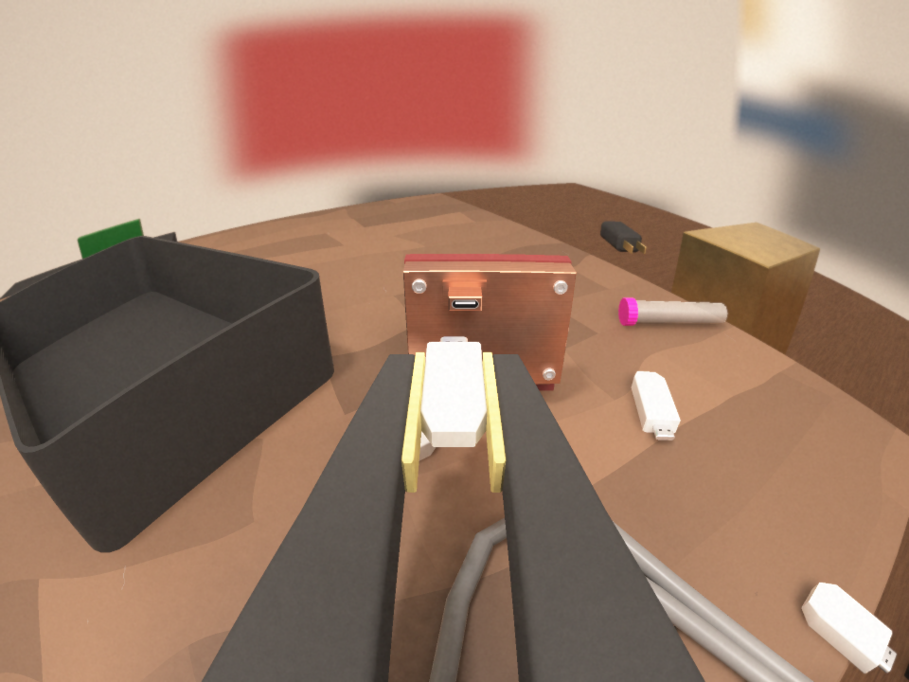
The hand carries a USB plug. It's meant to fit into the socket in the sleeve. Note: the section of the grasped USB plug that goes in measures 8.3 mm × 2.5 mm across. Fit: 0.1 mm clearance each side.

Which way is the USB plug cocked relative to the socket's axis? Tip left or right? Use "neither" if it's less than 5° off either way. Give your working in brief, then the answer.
Tip at [453, 340]
30 mm back along its center line: [453, 403]
If it were straight, that would be at [453, 403]
The difference has a component of 0.0 px left
At about 4.13 px/mm, that's 0.0 / 4.13 = 0.0 mm
Its rear end leans asin(0.0 / 30) = 0° that way
Answer: neither
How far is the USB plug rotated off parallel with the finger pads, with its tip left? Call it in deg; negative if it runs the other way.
0
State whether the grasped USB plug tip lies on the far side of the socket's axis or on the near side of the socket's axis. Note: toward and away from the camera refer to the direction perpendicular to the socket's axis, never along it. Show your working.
Tip at [453, 340], socket at [465, 304]
Gap along the axis ≈ 17.7 mm
Pushed straight in, it lands at [454, 312]
Its miss has a component of 8.6 px to the far side
Scale that way ≈ 2.68 px/mm
Offset = 8.6 / 2.68 = 3.2 mm
Answer: far side
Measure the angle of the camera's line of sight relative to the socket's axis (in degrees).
26°
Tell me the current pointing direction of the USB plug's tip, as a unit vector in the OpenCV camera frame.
[0.00, -0.51, 0.86]
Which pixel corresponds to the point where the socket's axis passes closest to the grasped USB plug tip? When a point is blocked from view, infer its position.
[466, 330]
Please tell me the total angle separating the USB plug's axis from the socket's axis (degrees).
0°
